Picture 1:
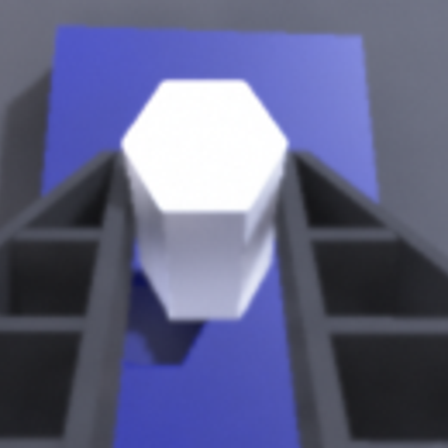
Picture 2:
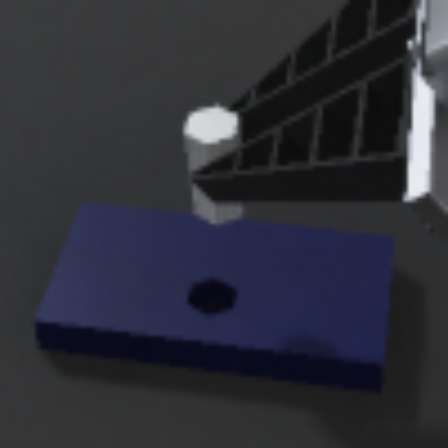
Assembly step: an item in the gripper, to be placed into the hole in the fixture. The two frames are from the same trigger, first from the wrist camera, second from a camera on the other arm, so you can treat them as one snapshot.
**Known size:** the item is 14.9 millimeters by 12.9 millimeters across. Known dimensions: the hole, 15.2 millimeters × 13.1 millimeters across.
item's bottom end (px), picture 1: (205, 263)
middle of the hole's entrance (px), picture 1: (154, 315)
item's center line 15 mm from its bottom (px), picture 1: (204, 208)
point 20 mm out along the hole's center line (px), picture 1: (159, 273)
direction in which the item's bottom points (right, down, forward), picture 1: [0.03, 0.59, 0.80]
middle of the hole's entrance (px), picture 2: (212, 296)
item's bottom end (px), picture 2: (221, 205)
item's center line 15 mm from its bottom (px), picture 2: (216, 165)
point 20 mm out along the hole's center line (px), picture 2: (211, 244)
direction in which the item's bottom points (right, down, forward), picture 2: [0.09, 0.76, 0.65]
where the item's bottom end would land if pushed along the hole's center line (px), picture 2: (221, 284)
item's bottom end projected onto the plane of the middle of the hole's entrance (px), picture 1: (189, 329)
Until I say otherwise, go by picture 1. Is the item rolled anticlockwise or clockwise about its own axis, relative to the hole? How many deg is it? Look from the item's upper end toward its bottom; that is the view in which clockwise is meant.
0.0°
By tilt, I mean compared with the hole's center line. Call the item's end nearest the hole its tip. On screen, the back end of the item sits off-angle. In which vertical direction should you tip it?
Down
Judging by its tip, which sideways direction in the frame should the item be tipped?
Left
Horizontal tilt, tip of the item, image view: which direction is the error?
Right
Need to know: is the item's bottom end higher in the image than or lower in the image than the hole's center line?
lower
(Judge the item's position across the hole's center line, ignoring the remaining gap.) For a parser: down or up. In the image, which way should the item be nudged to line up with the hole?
up
